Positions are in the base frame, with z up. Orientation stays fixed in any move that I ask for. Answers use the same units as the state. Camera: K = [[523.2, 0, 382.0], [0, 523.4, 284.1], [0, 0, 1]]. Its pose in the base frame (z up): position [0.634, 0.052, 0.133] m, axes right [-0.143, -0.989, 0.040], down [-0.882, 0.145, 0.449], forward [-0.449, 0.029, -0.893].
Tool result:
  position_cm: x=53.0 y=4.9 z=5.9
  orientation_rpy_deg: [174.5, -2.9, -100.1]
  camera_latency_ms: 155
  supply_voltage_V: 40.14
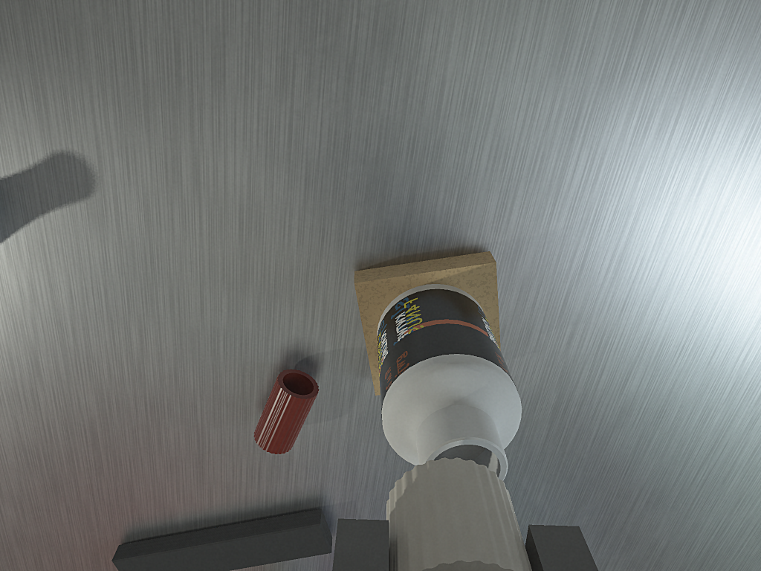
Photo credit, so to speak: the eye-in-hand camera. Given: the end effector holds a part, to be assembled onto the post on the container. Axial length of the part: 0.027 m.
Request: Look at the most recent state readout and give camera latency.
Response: 155 ms
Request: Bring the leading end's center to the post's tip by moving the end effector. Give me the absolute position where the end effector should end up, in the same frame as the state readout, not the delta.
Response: x=53.0 y=4.3 z=4.9
